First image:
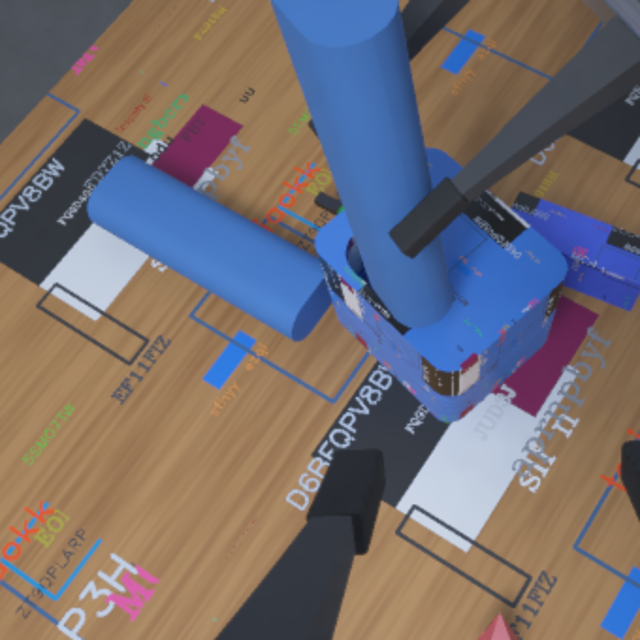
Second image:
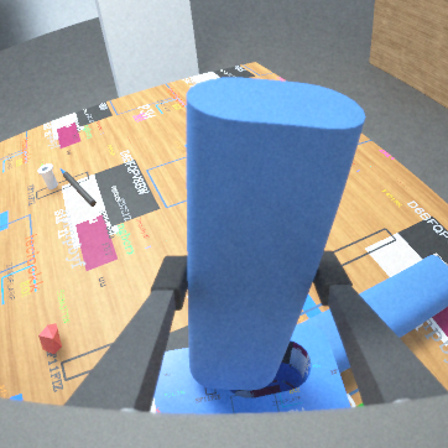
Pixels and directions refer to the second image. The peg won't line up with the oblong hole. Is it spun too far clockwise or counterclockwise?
It's spun 10° too far clockwise.

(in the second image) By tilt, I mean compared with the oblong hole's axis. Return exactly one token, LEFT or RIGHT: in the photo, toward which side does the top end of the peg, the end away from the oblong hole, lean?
RIGHT

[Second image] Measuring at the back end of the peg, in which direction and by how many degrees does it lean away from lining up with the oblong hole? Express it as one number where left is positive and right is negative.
-7°

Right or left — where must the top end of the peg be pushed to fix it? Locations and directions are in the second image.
It must be pushed to the left.

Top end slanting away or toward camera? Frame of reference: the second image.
away

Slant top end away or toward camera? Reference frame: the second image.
toward

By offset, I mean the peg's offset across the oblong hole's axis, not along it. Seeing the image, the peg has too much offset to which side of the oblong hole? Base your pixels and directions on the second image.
The left

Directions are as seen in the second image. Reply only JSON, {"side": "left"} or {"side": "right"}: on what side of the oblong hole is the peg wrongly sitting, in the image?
{"side": "left"}

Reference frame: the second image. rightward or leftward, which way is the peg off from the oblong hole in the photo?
leftward
